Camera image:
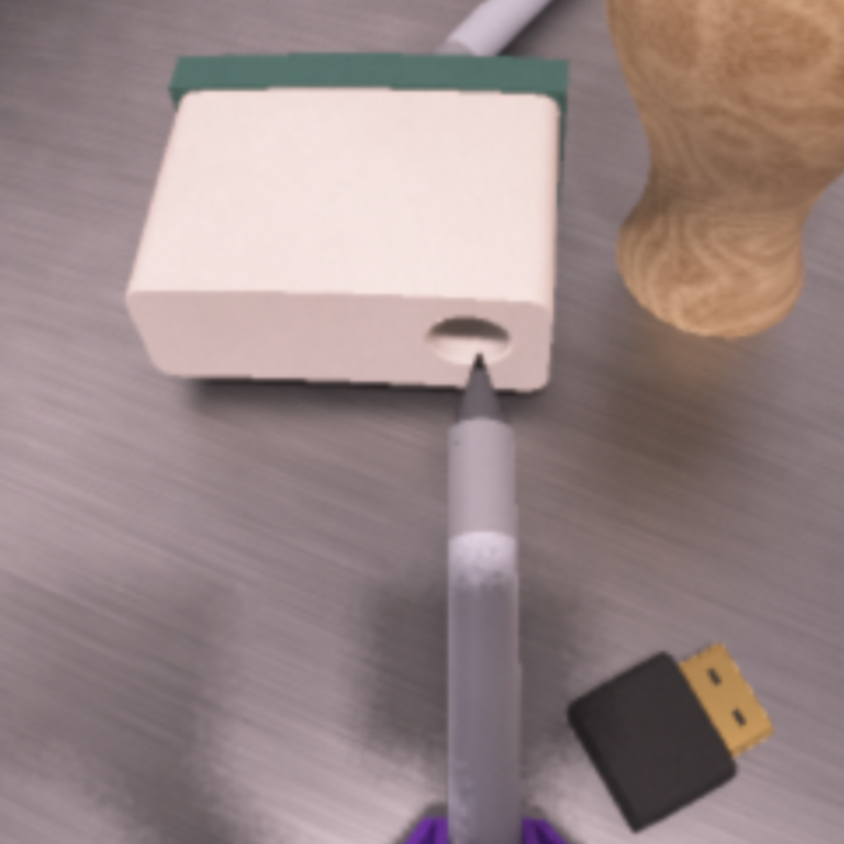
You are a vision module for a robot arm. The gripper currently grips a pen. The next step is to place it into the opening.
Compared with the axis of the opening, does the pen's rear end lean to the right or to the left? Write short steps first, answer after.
Leading end at [479, 354]
50 mm back along its center line: [483, 661]
If it were straight, that would be at [453, 657]
The difference has a component of 30.1 px to the right
At about 7.12 px/mm, that's 30.1 / 7.12 = 4.2 mm
Its rear end leans asin(4.2 / 50) = 5° that way, so its leading end points to the left
Answer: Right
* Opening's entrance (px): [469, 341]
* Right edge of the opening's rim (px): [509, 345]
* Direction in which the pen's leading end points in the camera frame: [0.01, -0.96, 0.29]
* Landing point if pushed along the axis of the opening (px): [480, 336]
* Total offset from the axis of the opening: 2.5 mm
